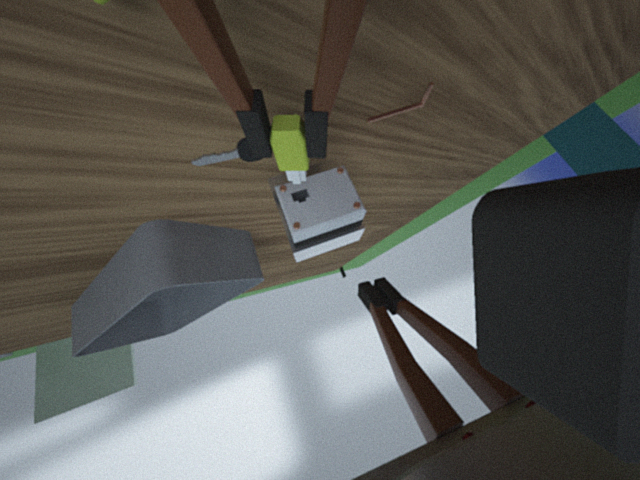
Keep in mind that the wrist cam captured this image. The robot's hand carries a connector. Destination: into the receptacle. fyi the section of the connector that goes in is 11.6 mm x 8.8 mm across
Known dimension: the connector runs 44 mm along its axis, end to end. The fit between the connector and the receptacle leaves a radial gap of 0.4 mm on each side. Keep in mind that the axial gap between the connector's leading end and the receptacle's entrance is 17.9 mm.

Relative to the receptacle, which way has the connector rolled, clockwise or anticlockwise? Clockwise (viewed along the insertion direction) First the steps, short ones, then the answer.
Across its tip, its midline runs from [288, 176] to [306, 176]
Matched to the receptacle, that would run from [289, 179] to [305, 174]
So it's rolled about 21° clockwise
Answer: Clockwise
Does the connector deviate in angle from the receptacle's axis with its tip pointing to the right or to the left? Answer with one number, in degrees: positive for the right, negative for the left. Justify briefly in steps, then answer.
Tip at [297, 176]
30 mm back along its center line: [290, 143]
If it were straight, that would be at [292, 143]
The difference has a component of 2.1 px to the left
At about 1.87 px/mm, that's 2.1 / 1.87 = 1.1 mm
Its rear end leans asin(1.1 / 30) = 2° that way, so its tip points to the right
Answer: 2
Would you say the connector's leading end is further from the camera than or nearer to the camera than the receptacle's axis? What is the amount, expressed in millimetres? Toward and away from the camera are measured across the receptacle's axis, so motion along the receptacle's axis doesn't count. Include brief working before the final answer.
Tip at [297, 176], receptacle at [300, 195]
Gap along the axis ≈ 17.9 mm
Pushed straight in, it lands at [299, 191]
Its miss has a component of 4.0 px further from the camera
Scale that way ≈ 1.19 px/mm
Offset = 4.0 / 1.19 = 3.4 mm
Answer: Further, 3.4 mm
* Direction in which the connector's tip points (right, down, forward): [0.03, 0.33, 0.94]
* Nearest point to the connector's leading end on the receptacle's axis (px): [298, 181]
